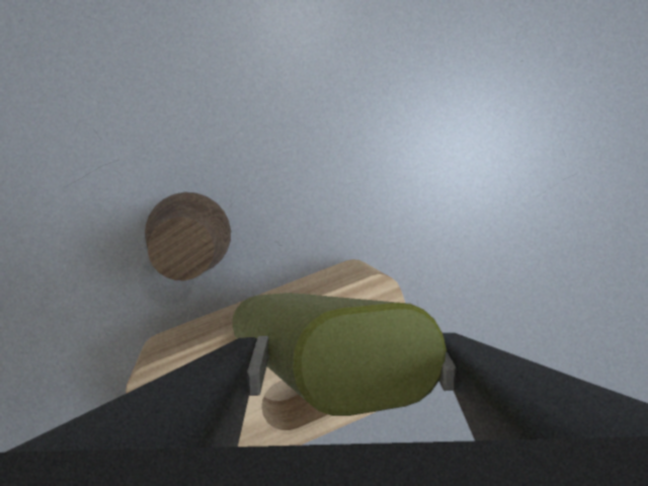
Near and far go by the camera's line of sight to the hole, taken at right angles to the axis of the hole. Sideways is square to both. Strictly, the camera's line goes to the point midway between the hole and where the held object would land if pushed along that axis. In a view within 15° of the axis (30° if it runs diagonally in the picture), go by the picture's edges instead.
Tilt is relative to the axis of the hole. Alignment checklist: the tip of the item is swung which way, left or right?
left

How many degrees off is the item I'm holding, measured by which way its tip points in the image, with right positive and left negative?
-8.6°

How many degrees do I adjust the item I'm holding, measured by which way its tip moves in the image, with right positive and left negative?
8.6°

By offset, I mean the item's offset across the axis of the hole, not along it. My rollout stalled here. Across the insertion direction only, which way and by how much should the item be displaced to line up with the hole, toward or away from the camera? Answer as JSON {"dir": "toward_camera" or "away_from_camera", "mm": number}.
{"dir": "away_from_camera", "mm": 34.0}

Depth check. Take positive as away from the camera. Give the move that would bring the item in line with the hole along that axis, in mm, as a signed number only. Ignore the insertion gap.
+34.0

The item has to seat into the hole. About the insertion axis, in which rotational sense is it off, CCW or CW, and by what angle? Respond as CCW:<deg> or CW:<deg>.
CW:17.4

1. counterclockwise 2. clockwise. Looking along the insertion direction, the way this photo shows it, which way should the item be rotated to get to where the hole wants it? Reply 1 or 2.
1

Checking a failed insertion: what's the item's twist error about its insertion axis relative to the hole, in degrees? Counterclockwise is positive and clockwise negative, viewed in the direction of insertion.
-17.4°

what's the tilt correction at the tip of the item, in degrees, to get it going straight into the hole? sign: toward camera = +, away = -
+8.7°

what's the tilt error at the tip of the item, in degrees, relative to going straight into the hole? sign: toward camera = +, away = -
-8.7°
